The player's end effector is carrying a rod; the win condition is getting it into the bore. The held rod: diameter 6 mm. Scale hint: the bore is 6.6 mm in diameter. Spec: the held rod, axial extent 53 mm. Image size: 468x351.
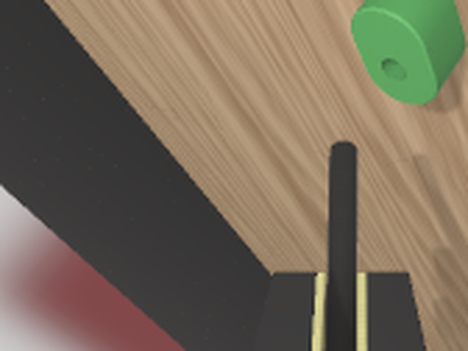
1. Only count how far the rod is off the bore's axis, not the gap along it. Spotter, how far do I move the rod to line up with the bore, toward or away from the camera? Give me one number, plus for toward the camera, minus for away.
+1.7 mm

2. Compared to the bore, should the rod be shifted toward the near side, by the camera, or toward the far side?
Toward the near side, 1.7 mm.

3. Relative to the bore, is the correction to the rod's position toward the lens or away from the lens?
Toward the lens

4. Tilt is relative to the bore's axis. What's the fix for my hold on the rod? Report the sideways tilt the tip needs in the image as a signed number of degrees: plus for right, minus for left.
29°

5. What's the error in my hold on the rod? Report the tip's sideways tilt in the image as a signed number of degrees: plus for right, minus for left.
-29°

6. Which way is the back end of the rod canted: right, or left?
It's canted right.
